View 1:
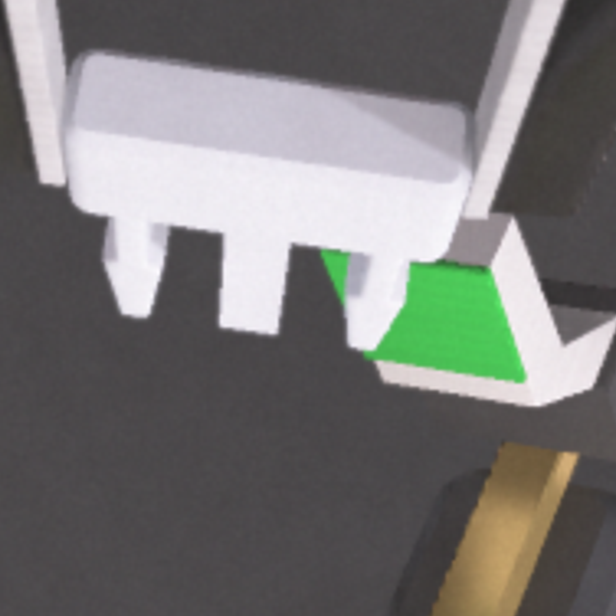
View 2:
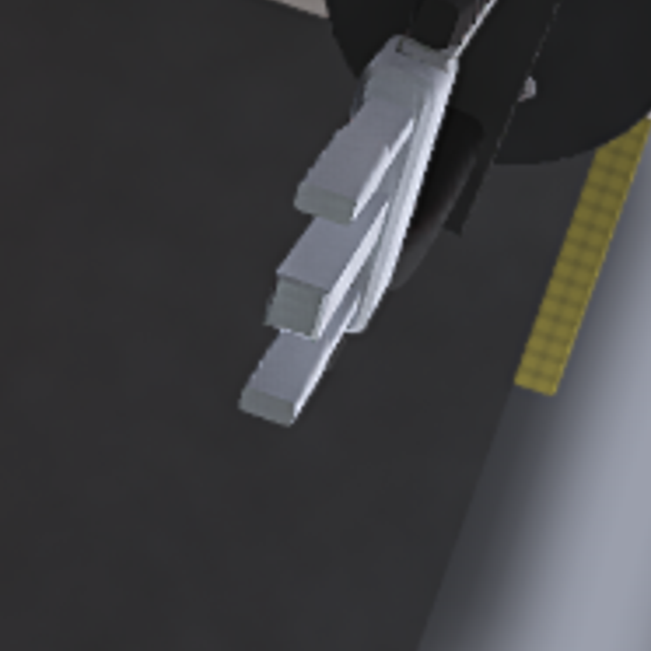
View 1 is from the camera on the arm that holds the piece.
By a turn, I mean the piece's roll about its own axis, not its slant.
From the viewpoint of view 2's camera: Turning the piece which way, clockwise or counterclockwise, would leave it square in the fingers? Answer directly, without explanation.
Clockwise
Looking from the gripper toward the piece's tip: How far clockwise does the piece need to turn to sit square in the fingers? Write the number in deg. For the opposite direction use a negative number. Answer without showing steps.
-4
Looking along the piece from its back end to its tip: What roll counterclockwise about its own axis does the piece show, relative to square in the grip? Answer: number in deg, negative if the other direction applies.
-4
